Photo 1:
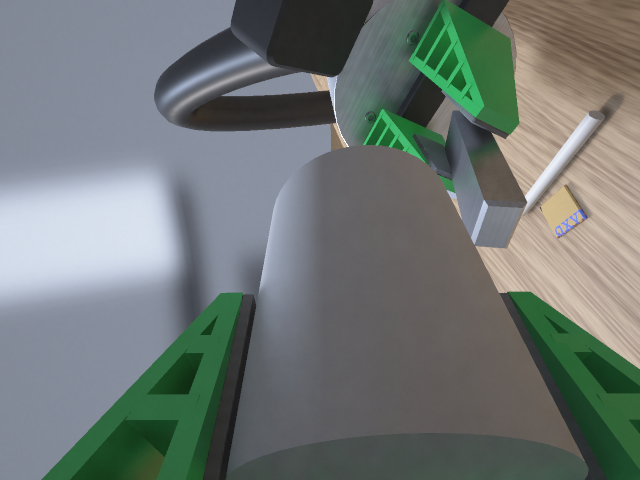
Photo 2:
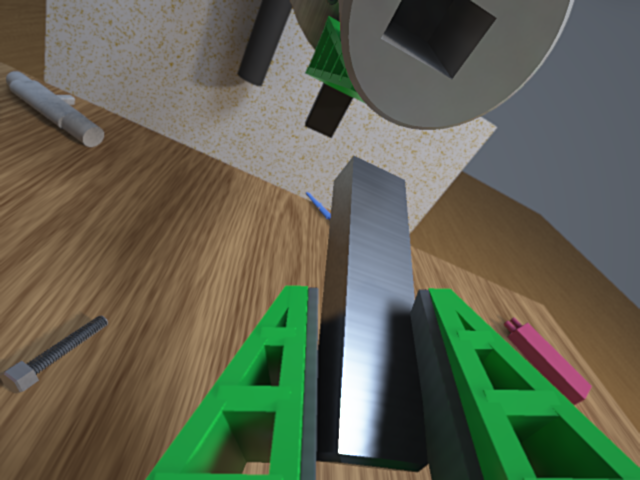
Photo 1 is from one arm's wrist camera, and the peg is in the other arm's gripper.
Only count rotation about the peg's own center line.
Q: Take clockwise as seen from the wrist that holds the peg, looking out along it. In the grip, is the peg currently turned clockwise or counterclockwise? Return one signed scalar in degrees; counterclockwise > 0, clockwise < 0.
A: -26

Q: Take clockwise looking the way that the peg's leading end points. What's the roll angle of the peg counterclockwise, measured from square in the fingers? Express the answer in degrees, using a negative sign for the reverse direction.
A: -26

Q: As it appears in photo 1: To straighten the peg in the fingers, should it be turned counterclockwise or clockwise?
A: Clockwise
